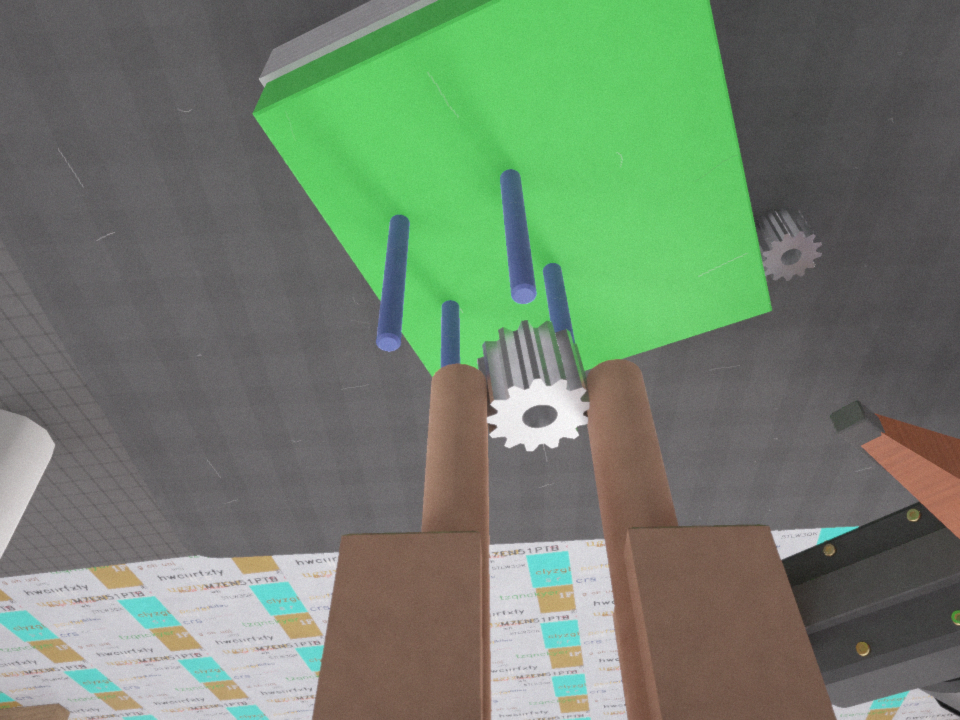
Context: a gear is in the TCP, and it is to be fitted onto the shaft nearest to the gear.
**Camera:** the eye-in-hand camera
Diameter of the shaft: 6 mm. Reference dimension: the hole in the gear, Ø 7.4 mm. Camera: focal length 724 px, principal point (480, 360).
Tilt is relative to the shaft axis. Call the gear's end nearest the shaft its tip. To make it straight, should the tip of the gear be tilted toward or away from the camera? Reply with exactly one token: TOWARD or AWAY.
AWAY

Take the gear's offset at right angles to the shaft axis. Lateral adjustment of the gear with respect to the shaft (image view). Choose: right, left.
Right

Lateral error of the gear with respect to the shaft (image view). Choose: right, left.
Left

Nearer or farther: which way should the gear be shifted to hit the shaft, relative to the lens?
Nearer

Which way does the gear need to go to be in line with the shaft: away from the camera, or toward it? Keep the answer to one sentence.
It needs to go toward the camera.

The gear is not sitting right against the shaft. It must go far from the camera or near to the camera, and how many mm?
Near to the camera, by 3 mm.

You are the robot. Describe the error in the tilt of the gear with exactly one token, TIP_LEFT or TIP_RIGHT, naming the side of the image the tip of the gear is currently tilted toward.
TIP_LEFT

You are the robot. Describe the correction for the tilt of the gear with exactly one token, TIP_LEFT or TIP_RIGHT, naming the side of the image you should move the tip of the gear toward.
TIP_RIGHT

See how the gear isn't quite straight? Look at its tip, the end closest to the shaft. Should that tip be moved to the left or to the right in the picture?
Right
